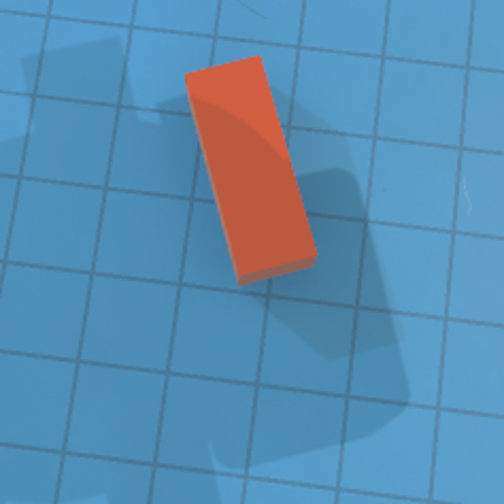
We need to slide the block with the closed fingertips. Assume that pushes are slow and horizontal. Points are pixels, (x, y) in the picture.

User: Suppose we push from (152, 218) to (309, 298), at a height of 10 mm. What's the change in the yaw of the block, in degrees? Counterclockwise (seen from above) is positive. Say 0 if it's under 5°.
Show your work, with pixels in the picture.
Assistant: In the picture, it goes mostly right.
The center of mass is at (249, 171).
The push's line passes below the center of mass.
Pushing right, below the center of mass, turns it counterclockwise.
Answer: 26
